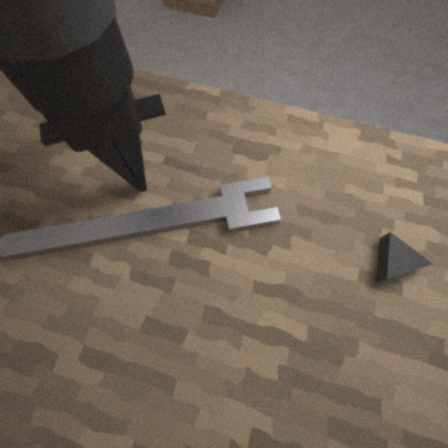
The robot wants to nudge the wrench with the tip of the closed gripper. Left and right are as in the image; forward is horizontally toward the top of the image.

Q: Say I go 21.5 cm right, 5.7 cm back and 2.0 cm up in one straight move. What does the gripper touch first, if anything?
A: The wrench
